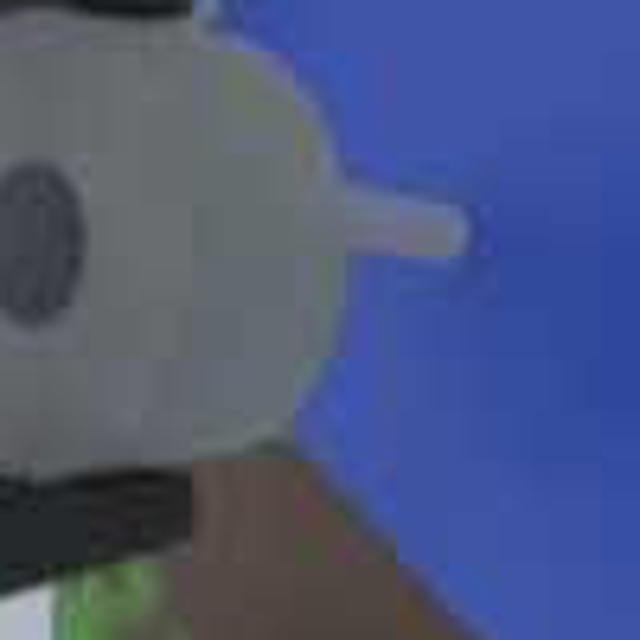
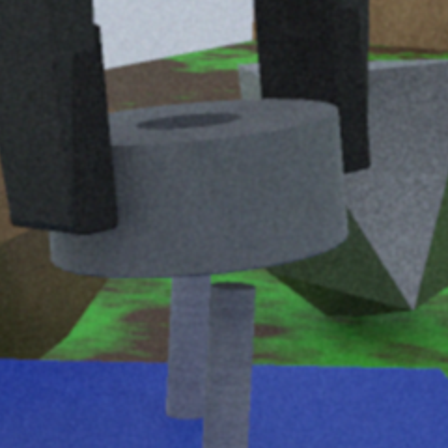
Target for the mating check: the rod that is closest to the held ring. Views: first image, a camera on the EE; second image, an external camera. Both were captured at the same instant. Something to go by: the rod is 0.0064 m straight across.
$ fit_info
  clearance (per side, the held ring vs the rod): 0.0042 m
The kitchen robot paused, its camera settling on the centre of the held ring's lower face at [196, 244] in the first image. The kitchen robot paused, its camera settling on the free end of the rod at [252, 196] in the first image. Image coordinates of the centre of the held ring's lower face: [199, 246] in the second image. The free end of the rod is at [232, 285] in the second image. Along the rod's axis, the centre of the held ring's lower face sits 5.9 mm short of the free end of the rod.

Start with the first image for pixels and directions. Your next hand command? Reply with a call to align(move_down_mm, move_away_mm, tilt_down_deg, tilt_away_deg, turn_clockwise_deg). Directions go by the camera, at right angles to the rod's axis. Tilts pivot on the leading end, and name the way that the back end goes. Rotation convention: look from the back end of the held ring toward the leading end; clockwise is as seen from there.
align(-5.7, -0.3, -7, -4, 0)
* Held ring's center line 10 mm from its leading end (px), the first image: [108, 244]
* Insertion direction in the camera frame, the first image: [0.45, 0.11, 0.89]
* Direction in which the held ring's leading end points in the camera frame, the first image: [0.52, 0.00, 0.85]
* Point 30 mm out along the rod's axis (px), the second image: [243, 74]
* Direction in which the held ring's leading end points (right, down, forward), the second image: [0.09, 0.99, 0.10]
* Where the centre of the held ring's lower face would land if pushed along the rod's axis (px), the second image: [197, 288]
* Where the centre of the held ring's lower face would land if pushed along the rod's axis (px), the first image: [239, 251]
